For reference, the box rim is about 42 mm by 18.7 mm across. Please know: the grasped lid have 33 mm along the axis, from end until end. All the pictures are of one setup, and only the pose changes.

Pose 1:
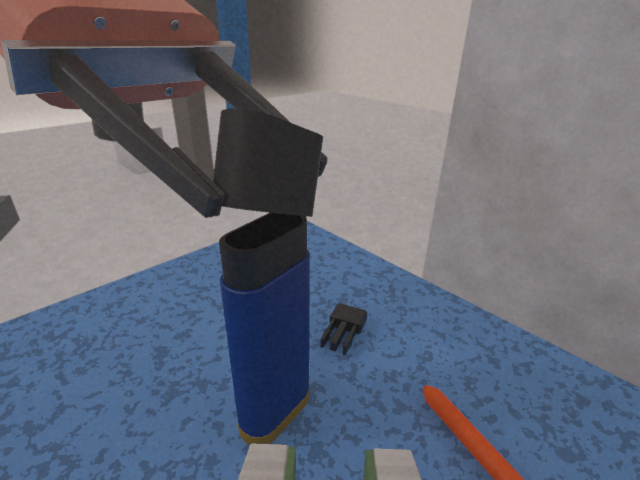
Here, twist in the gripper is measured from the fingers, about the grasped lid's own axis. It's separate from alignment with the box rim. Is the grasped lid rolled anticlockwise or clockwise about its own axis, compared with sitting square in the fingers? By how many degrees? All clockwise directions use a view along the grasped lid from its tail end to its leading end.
anticlockwise, 2°

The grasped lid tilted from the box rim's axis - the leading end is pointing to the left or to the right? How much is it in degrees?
left, 10°
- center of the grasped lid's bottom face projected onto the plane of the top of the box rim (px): (266, 232)
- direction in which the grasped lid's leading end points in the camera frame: [-0.14, 0.99, 0.08]

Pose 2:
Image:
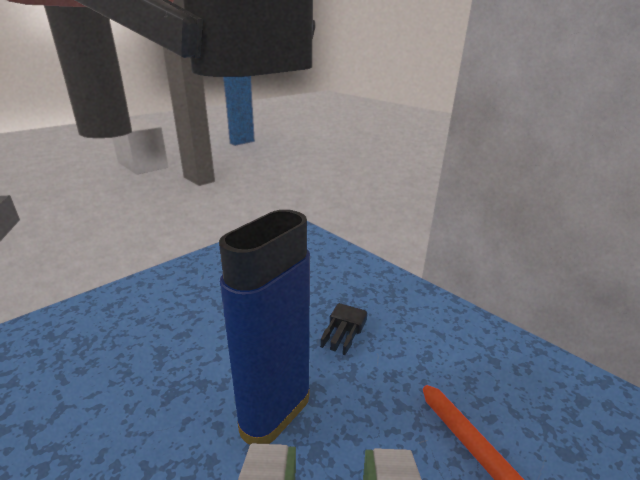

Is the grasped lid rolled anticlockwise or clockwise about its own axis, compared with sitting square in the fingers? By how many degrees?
0°

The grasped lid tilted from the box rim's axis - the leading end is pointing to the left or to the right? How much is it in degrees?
0°
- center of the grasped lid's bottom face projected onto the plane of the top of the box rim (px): (265, 228)
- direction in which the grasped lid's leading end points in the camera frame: [-0.02, 0.87, 0.49]

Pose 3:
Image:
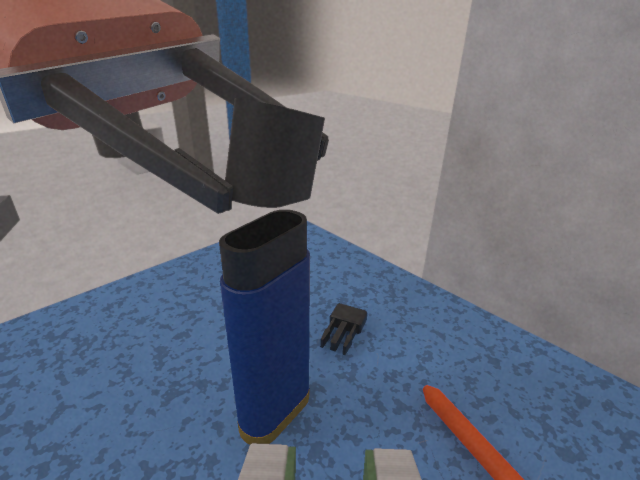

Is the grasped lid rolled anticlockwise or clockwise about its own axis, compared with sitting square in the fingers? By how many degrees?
anticlockwise, 15°

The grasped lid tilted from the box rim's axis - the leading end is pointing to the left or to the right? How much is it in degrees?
left, 11°
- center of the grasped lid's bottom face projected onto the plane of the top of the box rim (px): (271, 230)
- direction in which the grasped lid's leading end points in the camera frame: [-0.19, 0.94, 0.27]

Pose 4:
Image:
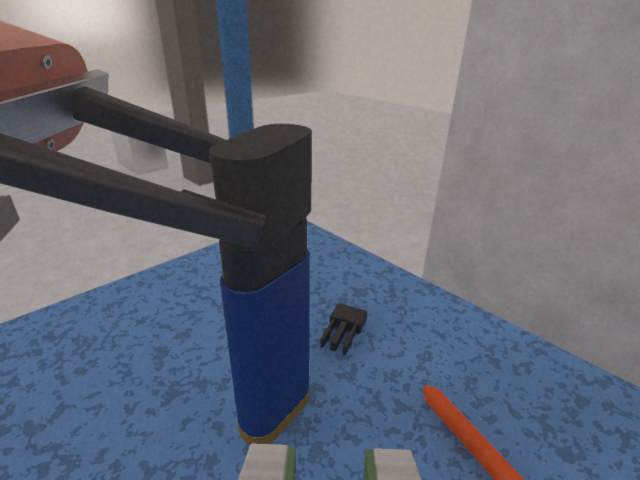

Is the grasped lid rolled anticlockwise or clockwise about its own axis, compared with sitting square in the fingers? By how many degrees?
clockwise, 22°

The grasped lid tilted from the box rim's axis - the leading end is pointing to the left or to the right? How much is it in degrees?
right, 1°
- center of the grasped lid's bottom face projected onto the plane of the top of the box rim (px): (270, 233)
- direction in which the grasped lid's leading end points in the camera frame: [-0.01, 0.86, 0.51]

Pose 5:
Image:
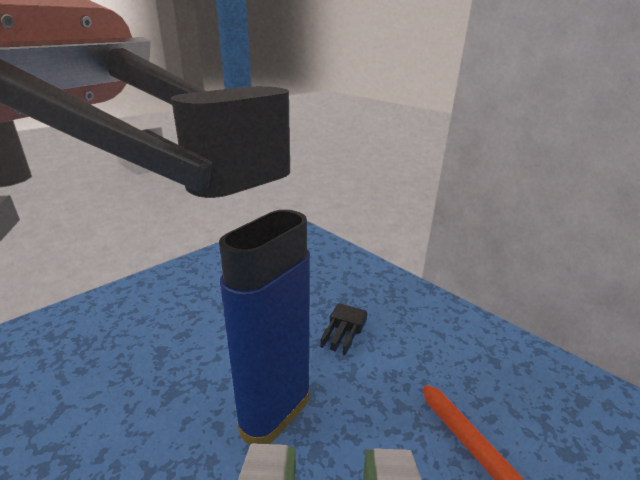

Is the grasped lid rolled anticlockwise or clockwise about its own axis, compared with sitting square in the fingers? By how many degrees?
clockwise, 23°

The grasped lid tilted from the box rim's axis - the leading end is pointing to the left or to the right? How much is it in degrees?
0°
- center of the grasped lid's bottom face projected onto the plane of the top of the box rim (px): (244, 219)
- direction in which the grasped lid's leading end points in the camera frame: [-0.02, 0.87, 0.49]

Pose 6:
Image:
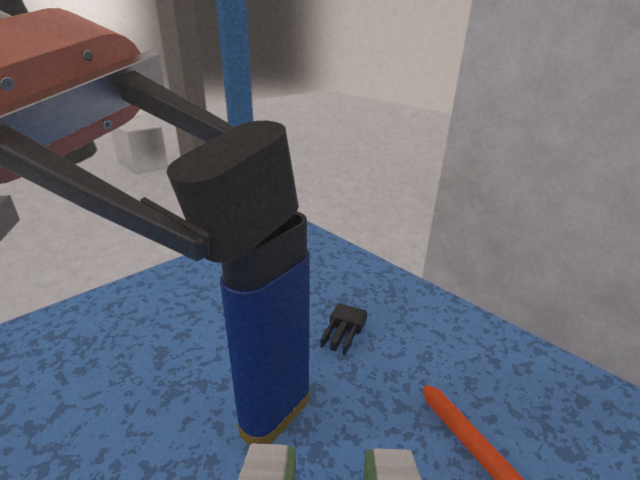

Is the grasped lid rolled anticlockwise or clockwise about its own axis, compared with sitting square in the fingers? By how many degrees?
clockwise, 8°

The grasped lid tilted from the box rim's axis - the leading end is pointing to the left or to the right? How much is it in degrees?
right, 9°
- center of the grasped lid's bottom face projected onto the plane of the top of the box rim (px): (251, 236)
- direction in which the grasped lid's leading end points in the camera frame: [0.10, 0.76, 0.64]

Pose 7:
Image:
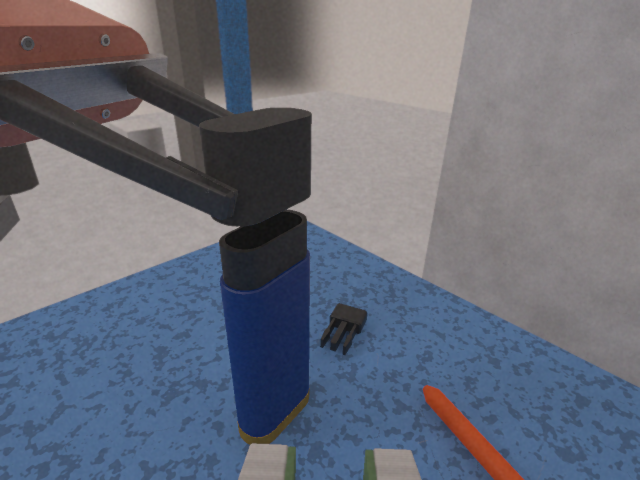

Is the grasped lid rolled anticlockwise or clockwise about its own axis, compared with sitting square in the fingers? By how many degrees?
clockwise, 15°

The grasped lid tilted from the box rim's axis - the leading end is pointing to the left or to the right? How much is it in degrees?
0°
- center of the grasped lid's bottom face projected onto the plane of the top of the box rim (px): (265, 228)
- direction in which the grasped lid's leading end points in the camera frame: [-0.02, 0.87, 0.49]
